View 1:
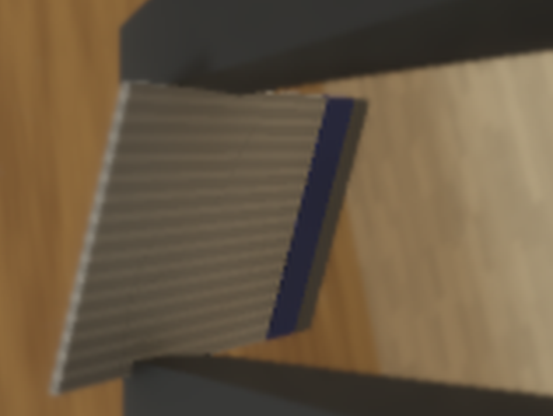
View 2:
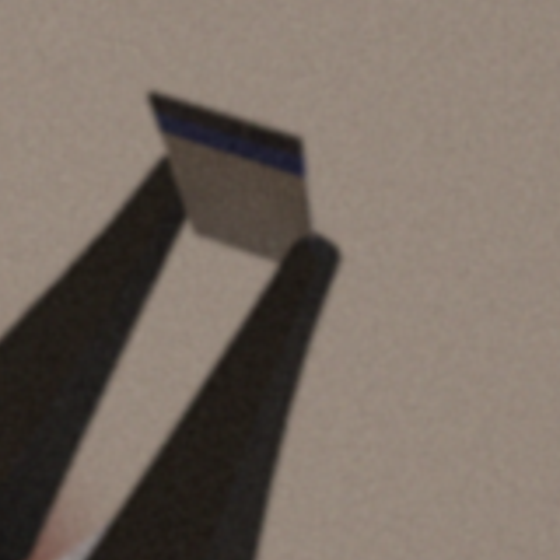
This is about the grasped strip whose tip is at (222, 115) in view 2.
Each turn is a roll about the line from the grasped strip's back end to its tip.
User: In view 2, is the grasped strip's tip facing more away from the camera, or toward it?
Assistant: toward
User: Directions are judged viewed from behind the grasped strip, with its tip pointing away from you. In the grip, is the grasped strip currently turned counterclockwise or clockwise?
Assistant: clockwise
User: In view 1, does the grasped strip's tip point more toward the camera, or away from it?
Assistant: away
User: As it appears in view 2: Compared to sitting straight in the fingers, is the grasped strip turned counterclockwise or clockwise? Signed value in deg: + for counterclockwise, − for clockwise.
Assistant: 16
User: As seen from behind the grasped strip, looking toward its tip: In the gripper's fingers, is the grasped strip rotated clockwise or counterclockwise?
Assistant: clockwise
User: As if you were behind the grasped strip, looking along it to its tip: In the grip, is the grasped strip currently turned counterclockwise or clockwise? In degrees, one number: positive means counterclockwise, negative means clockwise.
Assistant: -16
